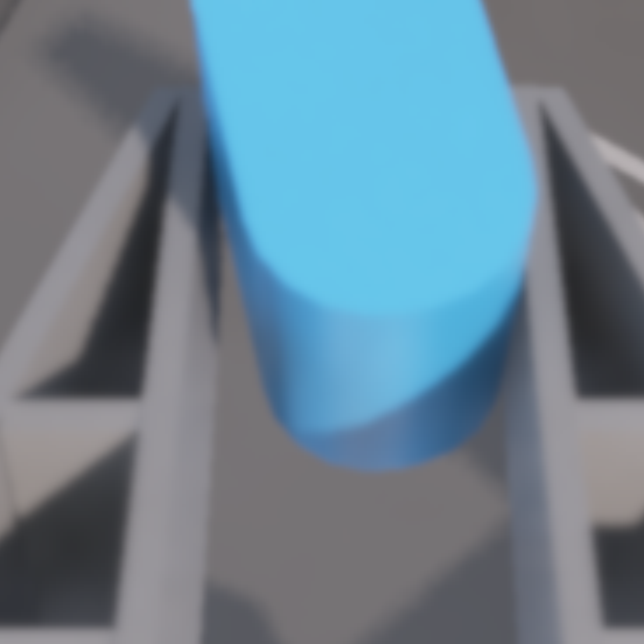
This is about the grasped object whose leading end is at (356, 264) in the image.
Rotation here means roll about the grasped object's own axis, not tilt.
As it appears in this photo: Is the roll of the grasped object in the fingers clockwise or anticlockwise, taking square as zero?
Anticlockwise
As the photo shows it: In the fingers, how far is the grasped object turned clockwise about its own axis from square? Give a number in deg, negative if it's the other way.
-13
